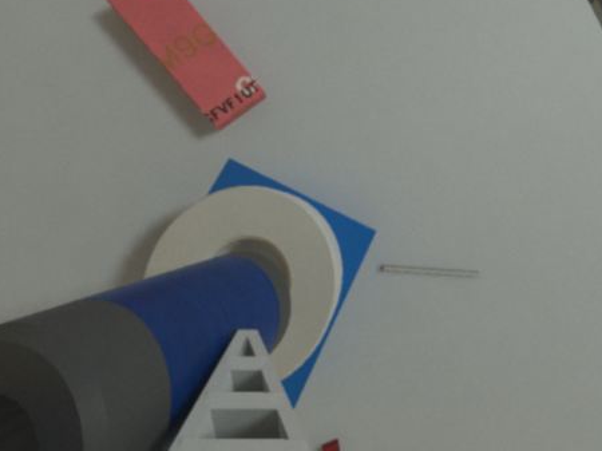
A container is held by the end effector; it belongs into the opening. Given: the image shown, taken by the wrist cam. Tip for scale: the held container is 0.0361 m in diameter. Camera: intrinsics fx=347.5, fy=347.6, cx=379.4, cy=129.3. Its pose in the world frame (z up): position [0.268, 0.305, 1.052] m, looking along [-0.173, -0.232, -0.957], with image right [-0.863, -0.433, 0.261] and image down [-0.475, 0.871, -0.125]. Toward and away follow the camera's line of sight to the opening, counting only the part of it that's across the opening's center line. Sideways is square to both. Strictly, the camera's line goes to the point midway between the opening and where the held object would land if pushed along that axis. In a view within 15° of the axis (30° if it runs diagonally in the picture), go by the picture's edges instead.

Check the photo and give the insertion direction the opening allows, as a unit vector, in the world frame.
[-0.27, 0.00, -0.96]
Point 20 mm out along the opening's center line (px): (222, 295)
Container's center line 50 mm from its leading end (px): (115, 383)
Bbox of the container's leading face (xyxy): [200, 255, 287, 355]
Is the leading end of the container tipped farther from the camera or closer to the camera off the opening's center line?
Closer
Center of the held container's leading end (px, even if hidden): (243, 304)
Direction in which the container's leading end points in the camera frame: [0.14, 0.17, 0.98]
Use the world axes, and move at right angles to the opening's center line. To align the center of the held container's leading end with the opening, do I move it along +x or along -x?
+x
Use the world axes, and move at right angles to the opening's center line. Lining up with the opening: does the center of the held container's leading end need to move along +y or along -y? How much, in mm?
+y, 3.7 mm
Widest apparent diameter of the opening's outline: 98 px
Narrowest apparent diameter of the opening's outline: 87 px
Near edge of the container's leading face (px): (282, 281)
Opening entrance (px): (242, 285)
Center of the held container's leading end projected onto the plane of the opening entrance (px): (267, 288)
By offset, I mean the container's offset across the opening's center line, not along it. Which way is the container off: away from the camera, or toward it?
toward
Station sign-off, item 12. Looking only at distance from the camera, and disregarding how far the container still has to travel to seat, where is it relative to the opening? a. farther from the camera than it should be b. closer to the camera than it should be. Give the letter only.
b
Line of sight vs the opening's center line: 21°
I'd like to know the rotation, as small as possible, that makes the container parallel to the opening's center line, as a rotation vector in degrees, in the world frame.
[8, -6, -2]
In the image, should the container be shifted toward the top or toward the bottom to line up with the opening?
Toward the top
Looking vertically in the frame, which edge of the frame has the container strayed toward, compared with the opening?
The bottom edge
